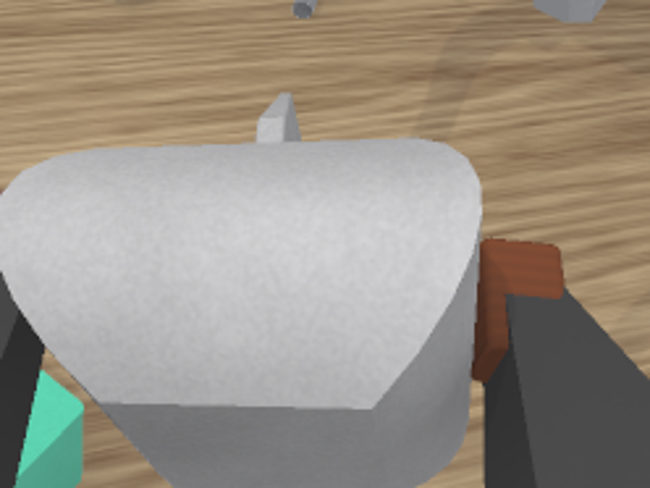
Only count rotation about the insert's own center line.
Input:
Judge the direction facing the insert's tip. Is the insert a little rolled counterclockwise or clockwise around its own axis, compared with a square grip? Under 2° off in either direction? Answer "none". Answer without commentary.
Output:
Clockwise
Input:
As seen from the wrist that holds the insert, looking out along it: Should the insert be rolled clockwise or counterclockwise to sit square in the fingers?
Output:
Clockwise
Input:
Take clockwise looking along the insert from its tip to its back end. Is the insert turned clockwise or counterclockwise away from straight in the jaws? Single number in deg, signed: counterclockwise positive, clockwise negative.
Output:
-12
